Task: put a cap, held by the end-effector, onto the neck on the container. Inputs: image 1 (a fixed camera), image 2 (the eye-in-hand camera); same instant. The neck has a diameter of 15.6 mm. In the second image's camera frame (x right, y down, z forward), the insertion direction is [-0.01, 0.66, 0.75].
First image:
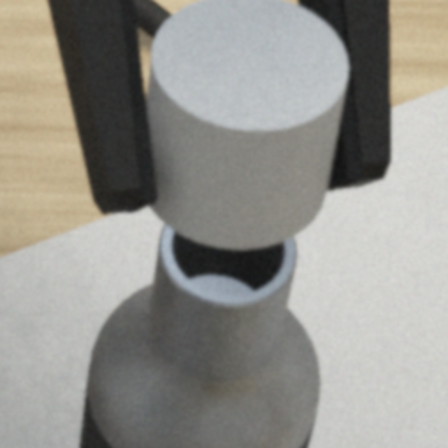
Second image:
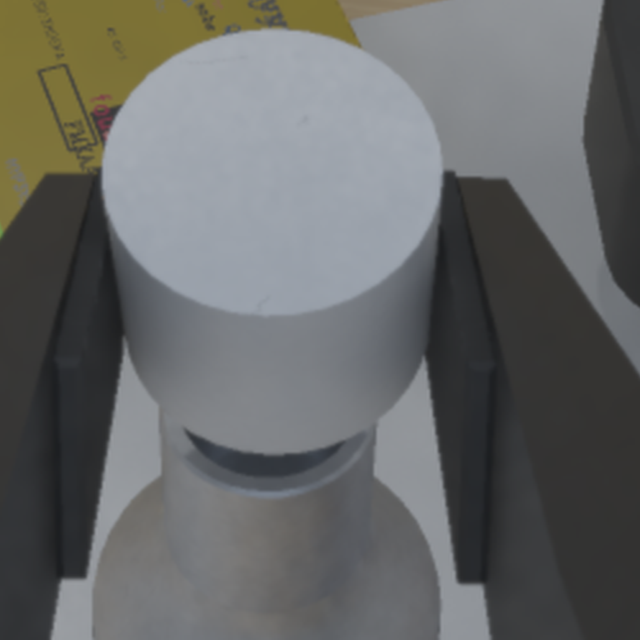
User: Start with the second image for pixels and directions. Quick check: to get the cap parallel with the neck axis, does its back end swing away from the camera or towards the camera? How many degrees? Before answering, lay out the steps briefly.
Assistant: If it were straight, the cap would be seen about 36° from end-on
It's seen about 29° from end-on
Its back end leans 36 - 29 = 7° towards the camera, so its bottom points away from the camera
Answer: 7° away
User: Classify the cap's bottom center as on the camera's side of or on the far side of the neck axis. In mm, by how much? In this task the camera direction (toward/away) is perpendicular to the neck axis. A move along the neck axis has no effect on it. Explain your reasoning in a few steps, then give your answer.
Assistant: The second image: bottom at (277, 317), neck at (268, 400)
The first image: bottom at (232, 181), neck at (228, 247)
Let g be the gap along the axis, d the offset away from the second image's camera, and s the offset to the right in the second image
s ≈ 0.6 mm
In the second image it looks 5.5 mm out along the axis: 0.57 g + 0.82 d = 5.5
In the first image it looks 7.2 mm out along the axis: 0.57 g - 0.77 d - 0.28 s = 7.2
Solving: g = 11.3 mm, d = -1.2 mm
Answer: 1.2 mm to the camera's side
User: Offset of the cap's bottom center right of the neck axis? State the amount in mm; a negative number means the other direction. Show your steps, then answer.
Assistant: Bottom at (277, 317), neck at (268, 400)
Gap along the axis ≈ 11.4 mm
Pushed straight on, it lands at (275, 414)
Its miss has a component of 7.9 px right
Scale that way ≈ 14.2 px/mm
Offset = 7.9 / 14.2 = 0.6 mm
Answer: +0.6
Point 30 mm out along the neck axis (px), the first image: (258, 85)
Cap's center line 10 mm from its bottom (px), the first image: (241, 117)
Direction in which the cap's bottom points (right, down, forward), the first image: [0.00, 0.66, 0.75]
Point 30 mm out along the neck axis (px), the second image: (270, 120)
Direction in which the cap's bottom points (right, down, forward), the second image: [0.02, 0.56, 0.83]
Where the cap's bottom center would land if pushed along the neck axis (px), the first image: (221, 240)
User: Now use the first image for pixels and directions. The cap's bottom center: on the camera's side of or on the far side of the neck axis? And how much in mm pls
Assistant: 0.9 mm to the far side
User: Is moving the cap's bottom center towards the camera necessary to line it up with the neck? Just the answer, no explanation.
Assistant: Yes
